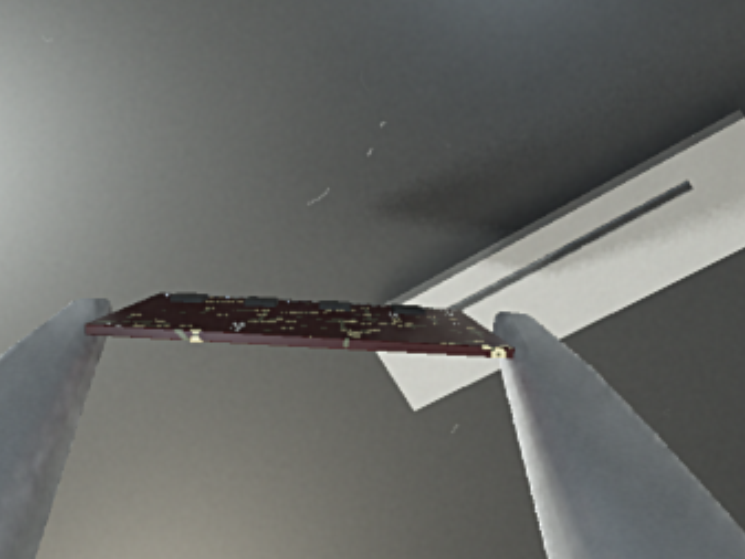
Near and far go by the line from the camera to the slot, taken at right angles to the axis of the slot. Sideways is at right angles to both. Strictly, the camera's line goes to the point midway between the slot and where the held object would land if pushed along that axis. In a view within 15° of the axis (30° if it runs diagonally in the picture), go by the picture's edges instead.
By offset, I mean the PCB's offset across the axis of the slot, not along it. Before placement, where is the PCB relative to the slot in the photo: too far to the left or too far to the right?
It's too far to the left.
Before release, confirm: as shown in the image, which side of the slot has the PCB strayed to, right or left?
Left
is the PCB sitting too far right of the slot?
no
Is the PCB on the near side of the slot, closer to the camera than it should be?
No
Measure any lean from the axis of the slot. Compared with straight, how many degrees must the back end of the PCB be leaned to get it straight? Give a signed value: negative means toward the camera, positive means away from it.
+19°
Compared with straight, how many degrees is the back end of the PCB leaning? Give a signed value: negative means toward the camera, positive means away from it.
-19°
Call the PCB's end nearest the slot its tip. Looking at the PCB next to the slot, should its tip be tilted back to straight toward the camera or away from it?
Its tip should be tilted back toward the camera.
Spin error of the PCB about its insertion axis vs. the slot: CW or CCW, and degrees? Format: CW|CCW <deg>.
CW 35
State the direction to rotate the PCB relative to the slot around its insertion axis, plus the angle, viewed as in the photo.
counterclockwise, 35°
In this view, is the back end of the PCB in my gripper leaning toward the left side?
No
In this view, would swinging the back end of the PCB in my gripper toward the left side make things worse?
No
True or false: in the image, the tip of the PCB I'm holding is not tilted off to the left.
False
